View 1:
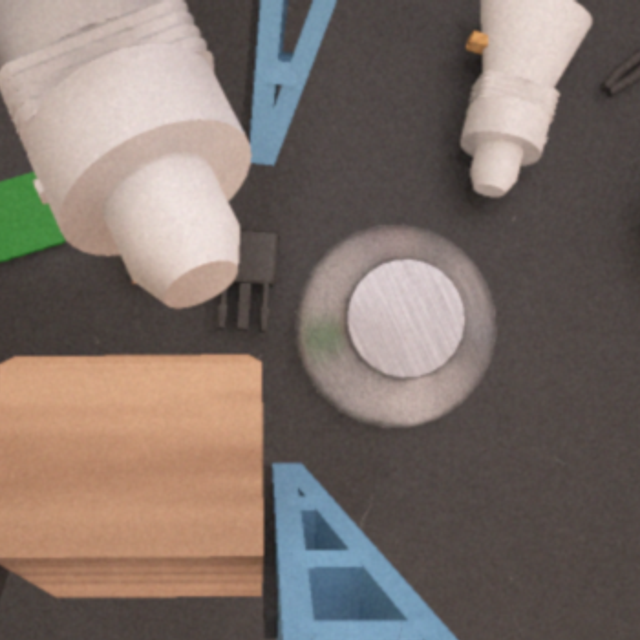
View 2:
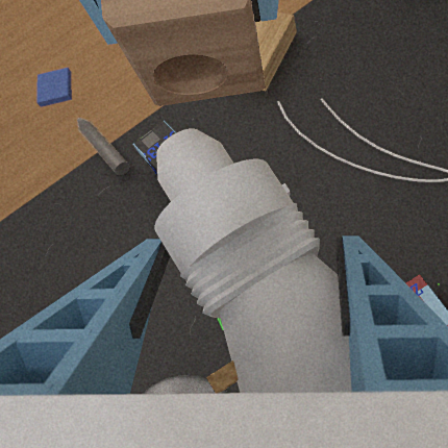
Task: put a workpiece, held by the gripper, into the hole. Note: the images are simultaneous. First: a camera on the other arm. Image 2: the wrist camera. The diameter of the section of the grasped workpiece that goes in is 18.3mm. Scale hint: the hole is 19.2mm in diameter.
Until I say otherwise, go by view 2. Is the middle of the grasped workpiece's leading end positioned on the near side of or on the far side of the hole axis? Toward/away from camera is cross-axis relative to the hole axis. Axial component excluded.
near side
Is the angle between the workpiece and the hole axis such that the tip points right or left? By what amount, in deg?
24° left
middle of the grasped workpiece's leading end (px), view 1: (200, 284)
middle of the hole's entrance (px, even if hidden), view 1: (168, 413)
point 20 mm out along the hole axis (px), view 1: (170, 289)
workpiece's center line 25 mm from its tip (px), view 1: (137, 152)
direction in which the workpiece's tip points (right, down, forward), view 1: [0.41, 0.88, -0.23]
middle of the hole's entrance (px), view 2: (191, 76)
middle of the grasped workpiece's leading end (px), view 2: (178, 144)
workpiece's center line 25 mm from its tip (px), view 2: (229, 225)
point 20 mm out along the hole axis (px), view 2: (199, 146)
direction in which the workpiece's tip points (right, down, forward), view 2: [-0.54, -0.83, 0.16]
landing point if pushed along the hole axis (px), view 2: (170, 74)
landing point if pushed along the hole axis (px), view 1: (200, 408)
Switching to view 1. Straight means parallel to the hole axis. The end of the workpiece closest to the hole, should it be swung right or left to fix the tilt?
It should be swung left.
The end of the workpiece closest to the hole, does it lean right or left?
It leans right.
